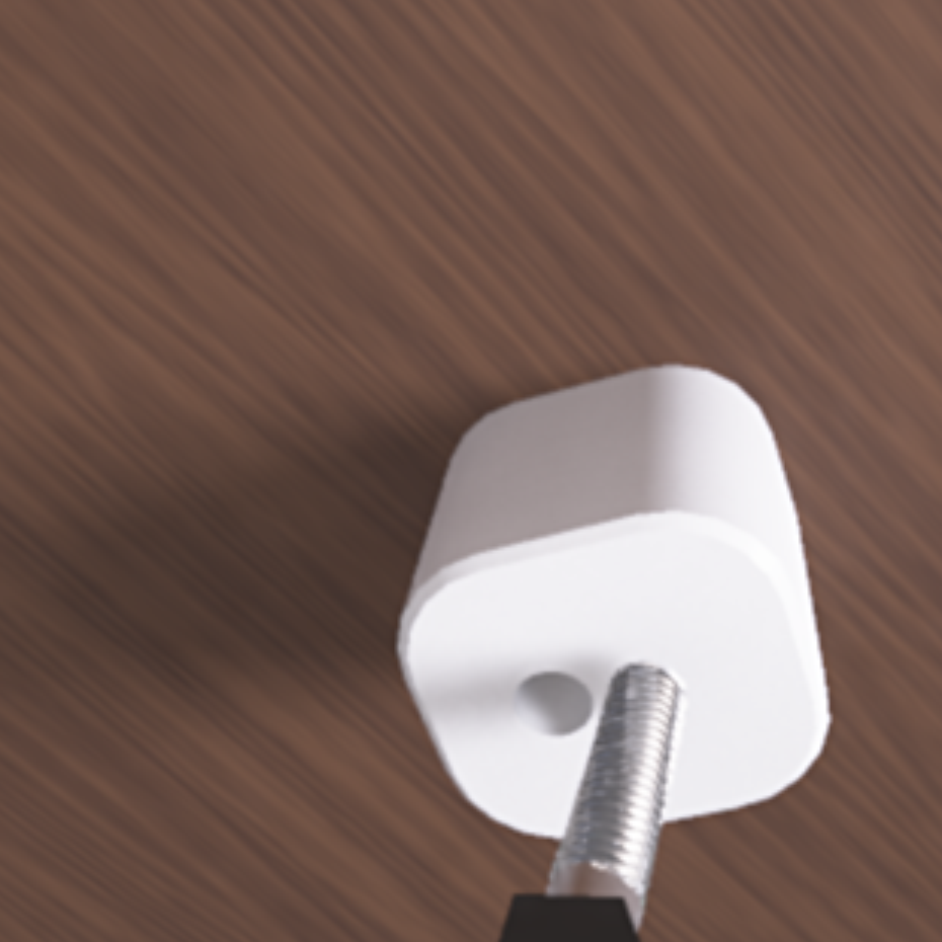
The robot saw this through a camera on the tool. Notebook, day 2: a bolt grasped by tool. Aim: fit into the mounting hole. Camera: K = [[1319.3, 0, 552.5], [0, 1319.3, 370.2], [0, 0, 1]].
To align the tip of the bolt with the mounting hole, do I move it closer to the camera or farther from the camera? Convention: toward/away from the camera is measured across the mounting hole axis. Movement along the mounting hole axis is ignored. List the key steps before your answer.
Leading end at (648, 691), mounting hole at (553, 704)
Gap along the axis ≈ 2.5 mm
Pushed straight in, it lands at (649, 675)
Its miss has a component of 37.0 px closer to the camera
Scale that way ≈ 7.94 px/mm
Offset = 37.0 / 7.94 = 4.7 mm
Final answer: Farther

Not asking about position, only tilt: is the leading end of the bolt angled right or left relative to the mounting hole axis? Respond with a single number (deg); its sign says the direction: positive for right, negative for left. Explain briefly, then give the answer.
Leading end at (648, 691)
20 mm back along its center line: (611, 836)
If it were straight, that would be at (645, 840)
The difference has a component of 34.7 px left
At about 11.75 px/mm, that's 34.7 / 11.75 = 3.0 mm
Its back end leans asin(3.0 / 20) = 9° that way, so its leading end points right
Final answer: 9
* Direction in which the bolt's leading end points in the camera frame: [0.23, -0.40, 0.89]
